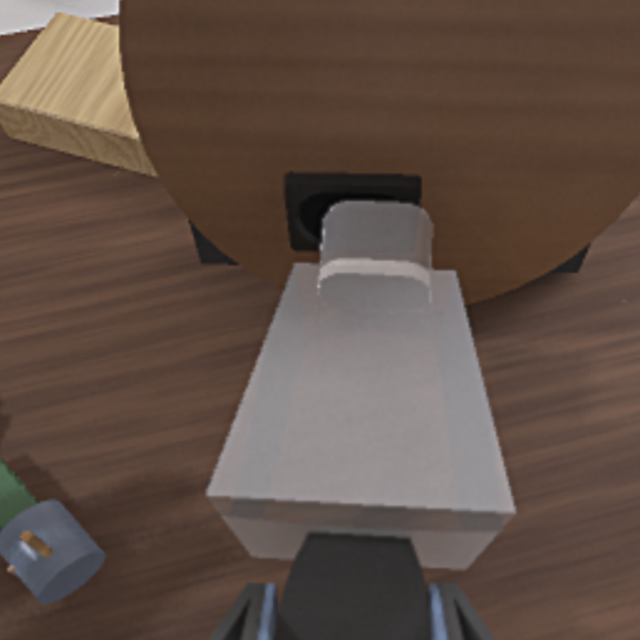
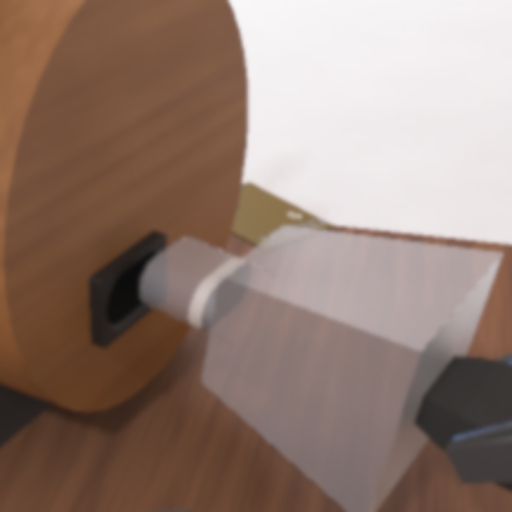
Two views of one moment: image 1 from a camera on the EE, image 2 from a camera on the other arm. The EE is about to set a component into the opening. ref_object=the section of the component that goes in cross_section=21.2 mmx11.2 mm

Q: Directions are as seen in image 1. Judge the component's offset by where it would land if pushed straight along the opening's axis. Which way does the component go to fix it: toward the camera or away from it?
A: Away from the camera, 4.0 mm.

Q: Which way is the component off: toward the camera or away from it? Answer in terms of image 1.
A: Toward the camera, 4.0 mm.

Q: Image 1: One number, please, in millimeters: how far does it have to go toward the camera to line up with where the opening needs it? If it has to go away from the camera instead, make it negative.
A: -4.0 mm

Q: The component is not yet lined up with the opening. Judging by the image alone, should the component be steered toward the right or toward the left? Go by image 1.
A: Toward the left

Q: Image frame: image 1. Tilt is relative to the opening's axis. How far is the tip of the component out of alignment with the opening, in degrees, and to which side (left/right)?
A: 2 degrees, right

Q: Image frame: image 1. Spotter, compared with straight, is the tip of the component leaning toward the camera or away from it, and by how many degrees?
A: Toward the camera, 7°

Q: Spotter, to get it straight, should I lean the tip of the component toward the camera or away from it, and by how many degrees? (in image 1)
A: Away from the camera, 7°
